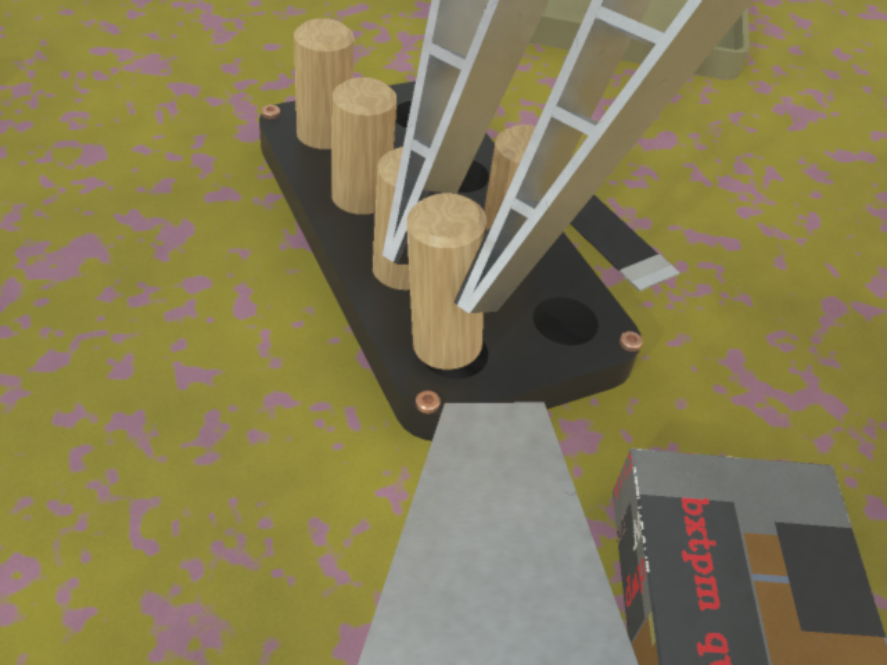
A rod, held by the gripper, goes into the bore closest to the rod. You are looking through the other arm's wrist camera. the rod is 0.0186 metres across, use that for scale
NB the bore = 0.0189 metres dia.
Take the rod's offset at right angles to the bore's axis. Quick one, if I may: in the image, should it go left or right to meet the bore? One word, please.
right

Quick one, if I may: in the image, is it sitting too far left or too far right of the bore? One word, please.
left

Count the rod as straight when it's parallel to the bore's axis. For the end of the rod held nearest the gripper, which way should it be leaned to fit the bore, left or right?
right

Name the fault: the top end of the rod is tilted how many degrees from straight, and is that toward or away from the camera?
3 degrees toward the camera

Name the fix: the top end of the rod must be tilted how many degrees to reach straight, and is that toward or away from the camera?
3 degrees away from the camera
